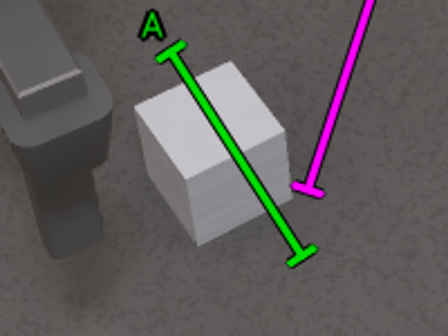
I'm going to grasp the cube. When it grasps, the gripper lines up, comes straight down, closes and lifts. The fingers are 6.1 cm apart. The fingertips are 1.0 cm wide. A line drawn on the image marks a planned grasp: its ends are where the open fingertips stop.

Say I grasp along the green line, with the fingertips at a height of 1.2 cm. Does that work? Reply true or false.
true
